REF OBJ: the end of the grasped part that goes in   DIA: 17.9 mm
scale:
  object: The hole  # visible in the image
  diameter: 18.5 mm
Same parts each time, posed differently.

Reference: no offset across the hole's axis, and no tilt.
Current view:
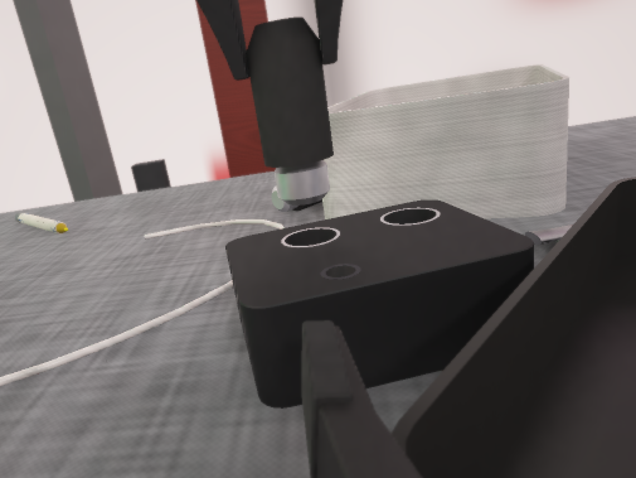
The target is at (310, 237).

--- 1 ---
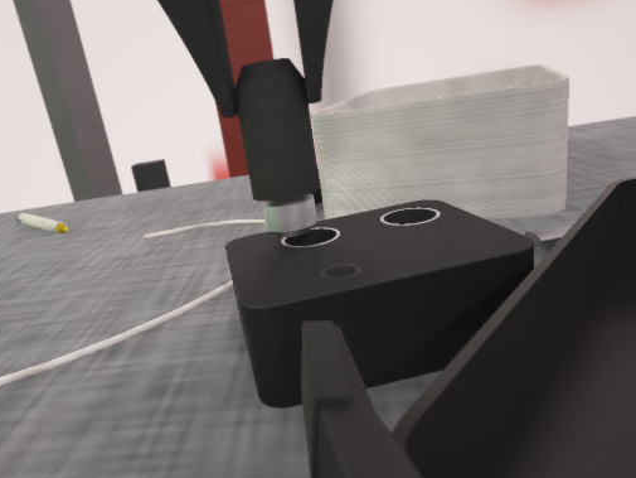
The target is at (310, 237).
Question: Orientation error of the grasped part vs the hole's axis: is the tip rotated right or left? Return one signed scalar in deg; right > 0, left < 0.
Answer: 0
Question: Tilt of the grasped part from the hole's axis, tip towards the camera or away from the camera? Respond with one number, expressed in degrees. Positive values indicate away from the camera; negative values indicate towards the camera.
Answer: -2
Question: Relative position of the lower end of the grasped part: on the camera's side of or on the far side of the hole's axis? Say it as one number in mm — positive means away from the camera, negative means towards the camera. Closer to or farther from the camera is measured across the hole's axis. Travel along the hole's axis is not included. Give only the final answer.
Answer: 0.0
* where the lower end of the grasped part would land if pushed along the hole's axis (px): (294, 239)
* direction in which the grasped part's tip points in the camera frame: [0.17, 0.94, 0.30]

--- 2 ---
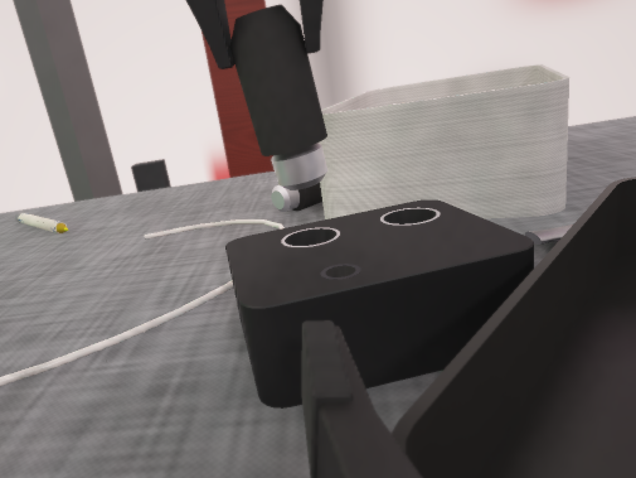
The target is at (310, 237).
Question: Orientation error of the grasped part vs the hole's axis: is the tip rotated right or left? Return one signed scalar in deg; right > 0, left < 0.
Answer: 7
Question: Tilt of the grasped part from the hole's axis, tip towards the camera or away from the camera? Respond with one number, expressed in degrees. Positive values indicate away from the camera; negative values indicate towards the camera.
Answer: 3
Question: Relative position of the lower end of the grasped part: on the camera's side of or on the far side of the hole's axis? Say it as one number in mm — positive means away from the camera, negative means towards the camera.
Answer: 5.5
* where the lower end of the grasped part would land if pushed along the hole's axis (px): (311, 232)
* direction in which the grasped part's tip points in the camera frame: [0.28, 0.89, 0.36]

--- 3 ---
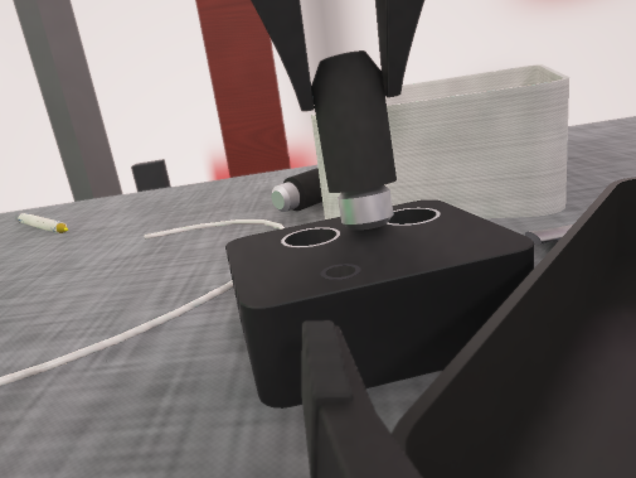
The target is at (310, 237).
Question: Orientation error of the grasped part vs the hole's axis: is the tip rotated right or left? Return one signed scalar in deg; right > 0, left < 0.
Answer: 2
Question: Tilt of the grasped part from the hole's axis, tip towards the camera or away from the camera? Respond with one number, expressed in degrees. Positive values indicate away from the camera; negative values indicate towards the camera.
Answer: -7
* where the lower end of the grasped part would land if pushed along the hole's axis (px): (368, 228)
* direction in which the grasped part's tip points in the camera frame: [0.19, 0.96, 0.21]

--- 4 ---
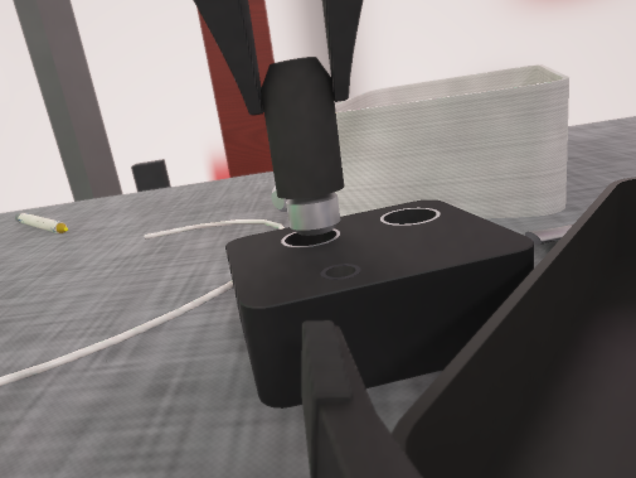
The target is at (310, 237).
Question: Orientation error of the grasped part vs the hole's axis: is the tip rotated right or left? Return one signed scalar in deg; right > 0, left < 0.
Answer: 0
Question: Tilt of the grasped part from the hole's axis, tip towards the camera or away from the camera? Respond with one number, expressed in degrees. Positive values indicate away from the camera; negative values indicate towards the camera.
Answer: -3
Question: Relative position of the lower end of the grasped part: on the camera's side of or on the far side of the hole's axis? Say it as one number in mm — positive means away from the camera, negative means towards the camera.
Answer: 0.7
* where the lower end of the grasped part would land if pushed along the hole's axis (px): (316, 235)
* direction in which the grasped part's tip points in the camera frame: [0.16, 0.94, 0.29]
